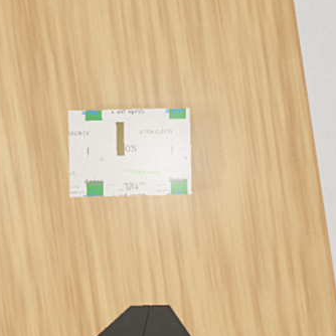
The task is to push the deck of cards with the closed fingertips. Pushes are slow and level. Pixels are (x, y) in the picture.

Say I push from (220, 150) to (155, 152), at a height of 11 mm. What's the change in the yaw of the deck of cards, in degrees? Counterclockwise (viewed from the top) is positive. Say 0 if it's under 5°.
0
